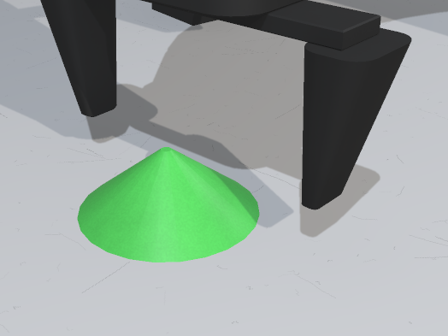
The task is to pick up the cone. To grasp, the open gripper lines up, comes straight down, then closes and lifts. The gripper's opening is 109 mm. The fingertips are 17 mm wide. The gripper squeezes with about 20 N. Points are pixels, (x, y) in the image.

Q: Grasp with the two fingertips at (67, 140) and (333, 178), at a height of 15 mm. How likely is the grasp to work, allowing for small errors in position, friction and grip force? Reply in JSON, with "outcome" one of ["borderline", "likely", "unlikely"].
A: {"outcome": "unlikely"}
